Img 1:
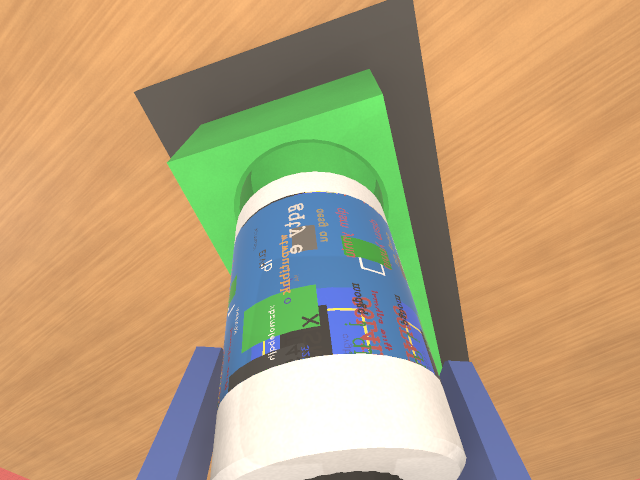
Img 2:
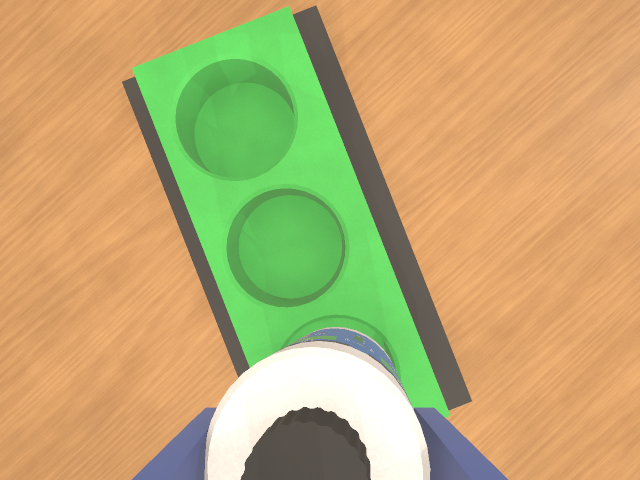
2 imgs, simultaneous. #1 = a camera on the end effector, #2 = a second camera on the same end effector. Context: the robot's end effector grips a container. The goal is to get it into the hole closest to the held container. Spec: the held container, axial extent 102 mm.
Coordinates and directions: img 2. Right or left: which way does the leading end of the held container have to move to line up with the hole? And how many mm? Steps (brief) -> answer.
Leading end at (337, 389), hole at (337, 378)
Gap along the axis ≈ 13.7 mm
Pushed straight in, it lands at (336, 378)
Its miss has a component of 1.0 px left
Scale that way ≈ 1.94 px/mm
Offset = 1.0 / 1.94 = 0.5 mm
=> Right, 0.5 mm
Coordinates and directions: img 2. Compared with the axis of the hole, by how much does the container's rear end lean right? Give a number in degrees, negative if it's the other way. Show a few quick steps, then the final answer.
Leading end at (337, 389)
50 mm back along its center line: (327, 420)
If it were straight, that would be at (343, 444)
The difference has a component of 13.6 px left
At about 2.85 px/mm, that's 13.6 / 2.85 = 4.8 mm
Its rear end leans asin(4.8 / 50) = 6° that way, so its leading end points right
=> -6
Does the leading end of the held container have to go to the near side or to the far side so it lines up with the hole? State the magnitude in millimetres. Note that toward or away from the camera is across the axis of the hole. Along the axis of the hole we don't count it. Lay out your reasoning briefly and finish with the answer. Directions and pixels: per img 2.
Img 2: leading end at (337, 389), hole at (337, 378)
Img 1: leading end at (311, 231), hole at (311, 214)
Let g be the gap along the axis, d the offset away from img 2's camera, and s the offset to the right in img 2
s ≈ -0.5 mm
In img 2 it looks 4.7 mm out along the axis: 0.34 g + 0.94 d = 4.7
In img 1 it looks 6.7 mm out along the axis: 0.5 g - 0.86 d + 0.1 s = 6.7
Solving: g = 13.6 mm, d = 0.1 mm
=> Near side, 0.1 mm
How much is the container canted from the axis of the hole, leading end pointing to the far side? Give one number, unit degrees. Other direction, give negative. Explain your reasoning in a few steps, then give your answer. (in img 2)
Leading end at (337, 389)
50 mm back along its center line: (327, 420)
If it were straight, that would be at (343, 444)
The difference has a component of 24.4 px to the near side
At about 2.85 px/mm, that's 24.4 / 2.85 = 8.6 mm
Its rear end leans asin(8.6 / 50) = 10° that way, so its leading end points to the far side
=> +10
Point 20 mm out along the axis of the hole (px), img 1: (309, 240)
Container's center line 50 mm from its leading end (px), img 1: (323, 340)
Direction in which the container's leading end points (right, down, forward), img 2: [0.12, 0.16, 0.98]
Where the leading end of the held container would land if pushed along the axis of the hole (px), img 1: (312, 214)
